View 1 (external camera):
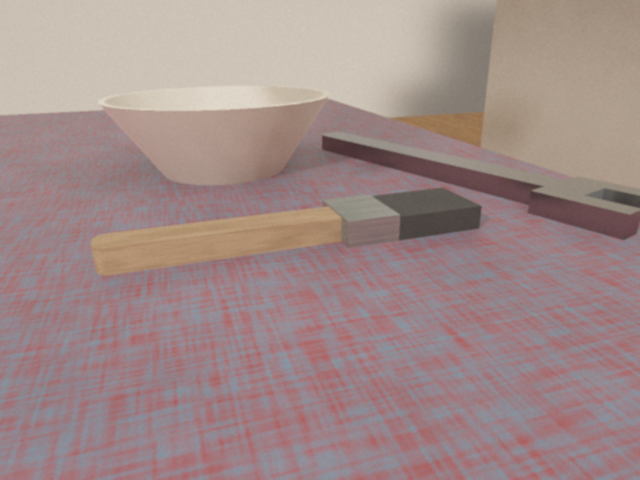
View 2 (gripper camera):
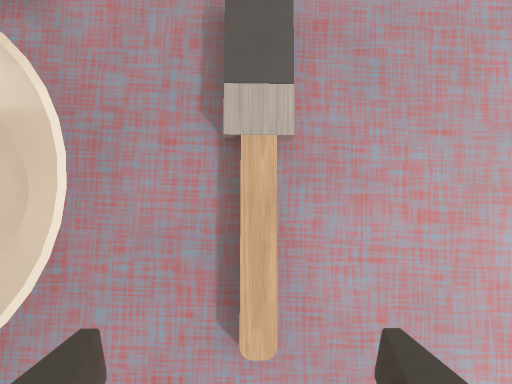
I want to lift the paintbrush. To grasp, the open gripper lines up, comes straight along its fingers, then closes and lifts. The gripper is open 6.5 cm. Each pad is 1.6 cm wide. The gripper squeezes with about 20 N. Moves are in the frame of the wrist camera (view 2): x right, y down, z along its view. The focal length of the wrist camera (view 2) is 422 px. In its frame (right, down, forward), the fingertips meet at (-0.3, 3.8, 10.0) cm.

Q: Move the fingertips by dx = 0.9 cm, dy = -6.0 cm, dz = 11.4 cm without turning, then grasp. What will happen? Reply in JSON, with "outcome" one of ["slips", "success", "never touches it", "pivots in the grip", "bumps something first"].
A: {"outcome": "success"}
